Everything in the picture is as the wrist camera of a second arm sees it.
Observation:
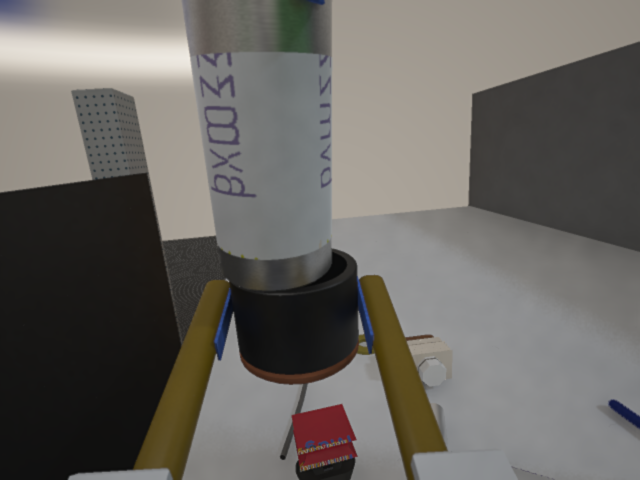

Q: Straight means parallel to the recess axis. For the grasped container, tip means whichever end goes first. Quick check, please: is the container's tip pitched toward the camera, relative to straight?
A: No
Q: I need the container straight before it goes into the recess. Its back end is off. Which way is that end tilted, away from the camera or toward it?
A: Toward the camera.
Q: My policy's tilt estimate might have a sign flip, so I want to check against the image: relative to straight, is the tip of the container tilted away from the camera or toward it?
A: The tip is tilted away from the camera.
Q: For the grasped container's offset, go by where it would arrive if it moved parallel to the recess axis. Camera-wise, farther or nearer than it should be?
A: Nearer
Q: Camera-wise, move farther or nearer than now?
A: Farther
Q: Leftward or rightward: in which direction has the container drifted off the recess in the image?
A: Leftward
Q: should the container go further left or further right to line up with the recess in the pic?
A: further right
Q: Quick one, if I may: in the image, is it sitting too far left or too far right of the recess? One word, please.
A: left
